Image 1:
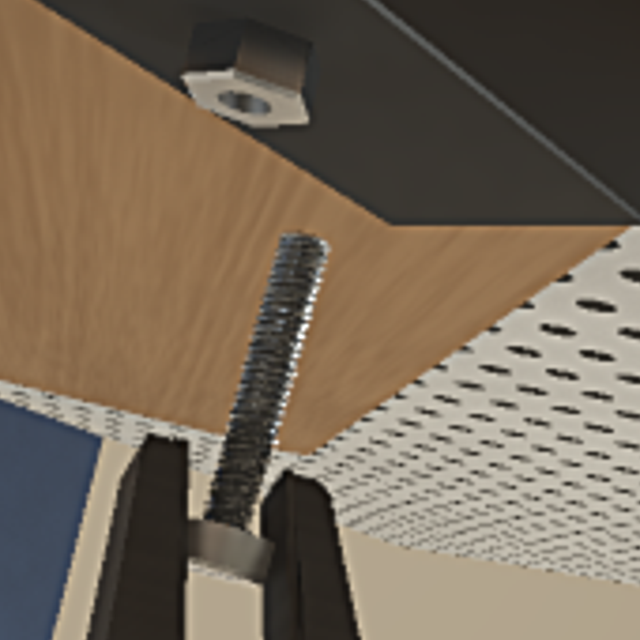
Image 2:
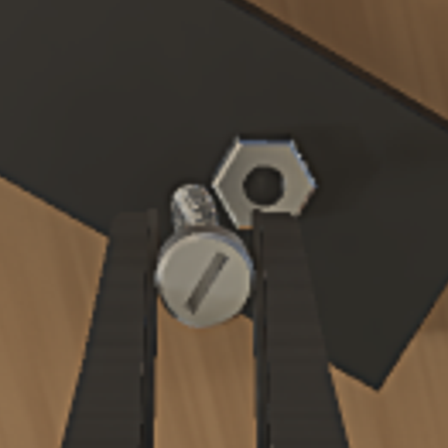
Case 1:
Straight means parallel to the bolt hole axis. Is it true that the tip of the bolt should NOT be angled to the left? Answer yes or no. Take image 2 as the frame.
yes
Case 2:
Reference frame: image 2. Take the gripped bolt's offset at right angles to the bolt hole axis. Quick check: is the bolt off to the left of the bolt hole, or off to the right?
It's off to the left.
